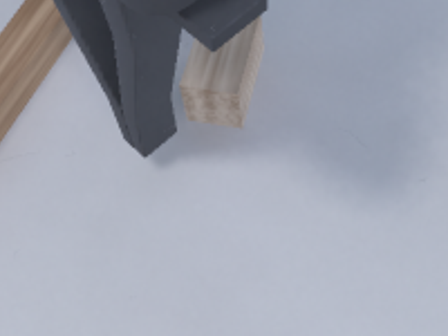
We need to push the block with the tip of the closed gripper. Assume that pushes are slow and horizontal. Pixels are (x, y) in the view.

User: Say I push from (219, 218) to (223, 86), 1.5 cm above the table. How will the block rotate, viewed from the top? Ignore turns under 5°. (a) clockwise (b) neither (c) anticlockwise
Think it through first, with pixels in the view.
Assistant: In the view, it goes mostly up.
The center of mass is at (224, 66). Projected to the push's height, it's at (223, 62).
The push's line passes through the center of mass.
Pushing up, through the center of mass, slides it with almost no turn.
Answer: b
